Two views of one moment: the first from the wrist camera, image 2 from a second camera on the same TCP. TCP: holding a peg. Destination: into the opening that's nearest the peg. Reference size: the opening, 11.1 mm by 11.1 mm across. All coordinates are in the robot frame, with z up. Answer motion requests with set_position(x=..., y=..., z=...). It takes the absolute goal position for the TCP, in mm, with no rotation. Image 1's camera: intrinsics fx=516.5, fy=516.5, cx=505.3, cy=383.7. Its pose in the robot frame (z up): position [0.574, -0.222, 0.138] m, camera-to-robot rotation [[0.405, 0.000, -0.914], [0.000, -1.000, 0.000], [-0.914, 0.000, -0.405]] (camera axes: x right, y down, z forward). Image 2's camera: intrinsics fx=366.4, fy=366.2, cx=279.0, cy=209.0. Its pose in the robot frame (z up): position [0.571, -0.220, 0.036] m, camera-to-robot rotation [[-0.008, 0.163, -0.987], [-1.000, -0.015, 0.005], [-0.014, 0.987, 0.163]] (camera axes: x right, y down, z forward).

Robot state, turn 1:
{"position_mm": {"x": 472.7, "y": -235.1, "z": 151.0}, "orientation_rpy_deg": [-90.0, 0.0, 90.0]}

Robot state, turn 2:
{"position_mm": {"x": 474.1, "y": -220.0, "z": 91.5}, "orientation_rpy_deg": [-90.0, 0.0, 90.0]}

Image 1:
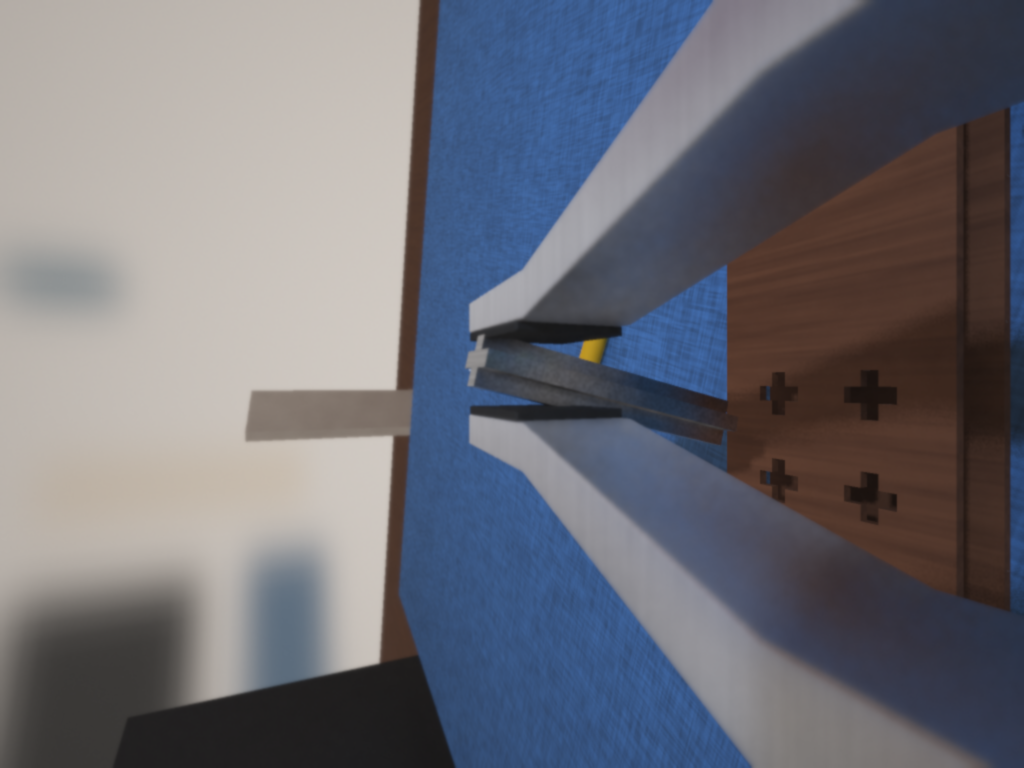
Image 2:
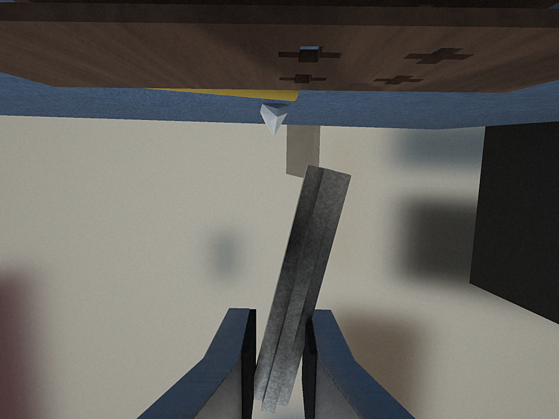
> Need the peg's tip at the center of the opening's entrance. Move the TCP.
set_position(x=473.4, y=-213.2, z=70.3)
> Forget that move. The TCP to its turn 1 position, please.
set_position(x=472.7, y=-235.1, z=151.0)
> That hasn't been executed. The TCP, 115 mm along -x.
set_position(x=359.1, y=-220.0, z=91.5)
